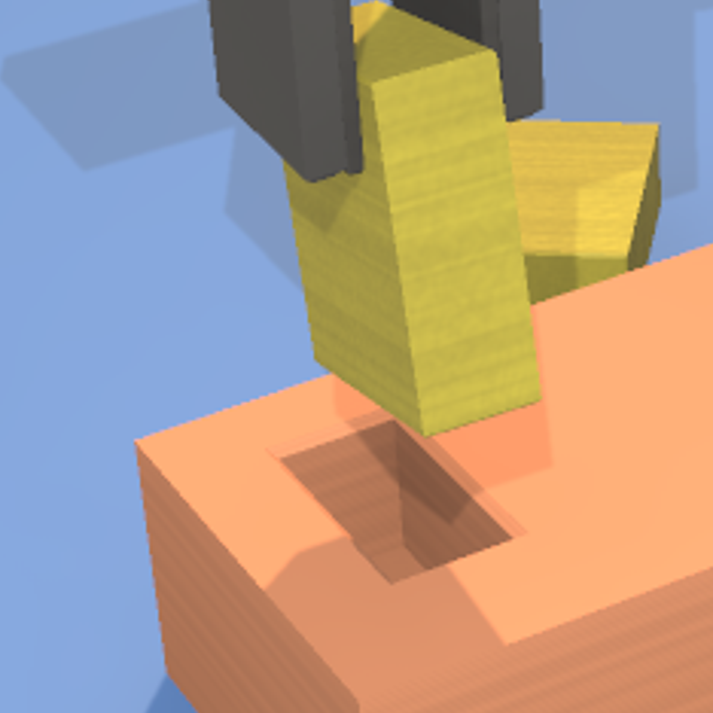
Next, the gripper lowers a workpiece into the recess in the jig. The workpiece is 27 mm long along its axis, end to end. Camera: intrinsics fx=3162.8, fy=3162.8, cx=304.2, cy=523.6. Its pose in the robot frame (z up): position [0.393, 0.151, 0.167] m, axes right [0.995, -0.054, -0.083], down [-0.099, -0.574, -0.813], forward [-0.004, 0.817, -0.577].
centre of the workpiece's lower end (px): (425, 383)
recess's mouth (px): (393, 490)
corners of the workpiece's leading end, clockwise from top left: (315, 364), (426, 330), (542, 402), (424, 440)
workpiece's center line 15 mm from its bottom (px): (398, 194)
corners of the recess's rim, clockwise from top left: (278, 450), (392, 410), (514, 531), (394, 575)
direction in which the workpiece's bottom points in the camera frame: [0.15, 0.90, 0.41]
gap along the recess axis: 13.7 mm
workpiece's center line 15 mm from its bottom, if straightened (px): (413, 209)
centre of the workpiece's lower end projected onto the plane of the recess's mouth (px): (436, 530)
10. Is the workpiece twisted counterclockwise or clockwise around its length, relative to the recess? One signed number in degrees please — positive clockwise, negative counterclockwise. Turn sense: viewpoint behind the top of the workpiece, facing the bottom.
1
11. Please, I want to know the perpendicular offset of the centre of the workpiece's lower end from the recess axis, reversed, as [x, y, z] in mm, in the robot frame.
[-2.9, 6.1, 0.0]
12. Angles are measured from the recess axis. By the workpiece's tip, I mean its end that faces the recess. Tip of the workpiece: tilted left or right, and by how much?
Right by 4°
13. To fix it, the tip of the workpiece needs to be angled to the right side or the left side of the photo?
It needs to be angled to the left side.
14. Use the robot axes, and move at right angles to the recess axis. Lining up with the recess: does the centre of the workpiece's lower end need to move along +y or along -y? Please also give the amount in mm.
6.1 mm +y
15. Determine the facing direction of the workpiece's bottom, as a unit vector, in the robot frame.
[0.06, -0.19, -0.98]
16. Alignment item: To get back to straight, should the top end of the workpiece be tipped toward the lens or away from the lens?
The top end should be tipped 11° toward the lens.
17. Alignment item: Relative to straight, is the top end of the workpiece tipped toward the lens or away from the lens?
The top end is tipped 11° away from the lens.
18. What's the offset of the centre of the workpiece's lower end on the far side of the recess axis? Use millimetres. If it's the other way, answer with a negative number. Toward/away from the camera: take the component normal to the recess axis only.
-6.0
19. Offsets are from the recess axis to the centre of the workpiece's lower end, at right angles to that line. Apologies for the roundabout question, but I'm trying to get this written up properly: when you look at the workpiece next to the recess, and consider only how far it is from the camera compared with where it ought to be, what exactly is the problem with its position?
It's too close to the camera
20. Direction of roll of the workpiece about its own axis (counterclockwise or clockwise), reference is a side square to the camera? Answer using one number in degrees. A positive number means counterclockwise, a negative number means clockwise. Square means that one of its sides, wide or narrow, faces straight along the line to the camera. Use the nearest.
23
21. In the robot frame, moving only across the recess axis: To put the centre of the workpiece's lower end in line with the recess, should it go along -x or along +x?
-x
